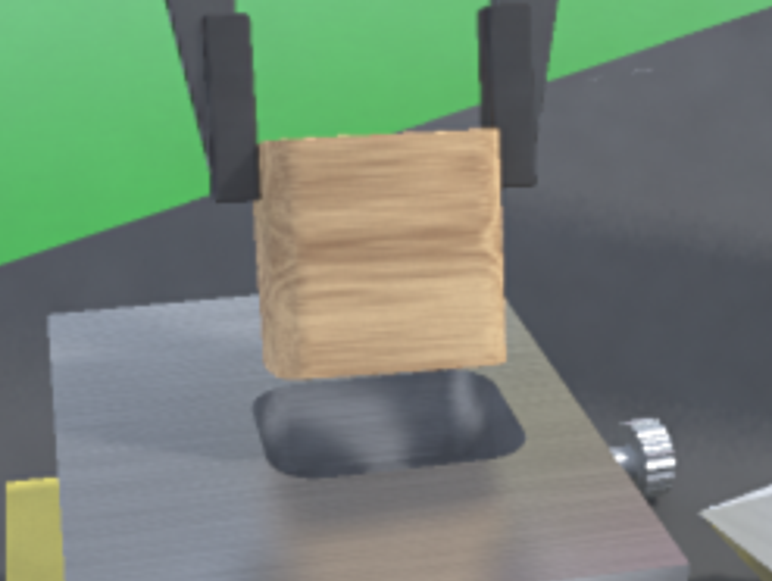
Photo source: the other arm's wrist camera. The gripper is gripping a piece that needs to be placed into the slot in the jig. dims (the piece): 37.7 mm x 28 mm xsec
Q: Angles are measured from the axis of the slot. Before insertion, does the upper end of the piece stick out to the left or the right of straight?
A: left
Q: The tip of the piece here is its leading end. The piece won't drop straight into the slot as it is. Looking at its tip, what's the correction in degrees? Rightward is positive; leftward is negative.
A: -2°
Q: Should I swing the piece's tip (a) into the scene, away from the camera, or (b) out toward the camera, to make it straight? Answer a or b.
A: a
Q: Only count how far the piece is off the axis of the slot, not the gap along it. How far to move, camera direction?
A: 2.8 mm toward the camera.
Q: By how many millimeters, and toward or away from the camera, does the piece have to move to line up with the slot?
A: 2.8 mm toward the camera.
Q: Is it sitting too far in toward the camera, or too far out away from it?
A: Too far out away from it
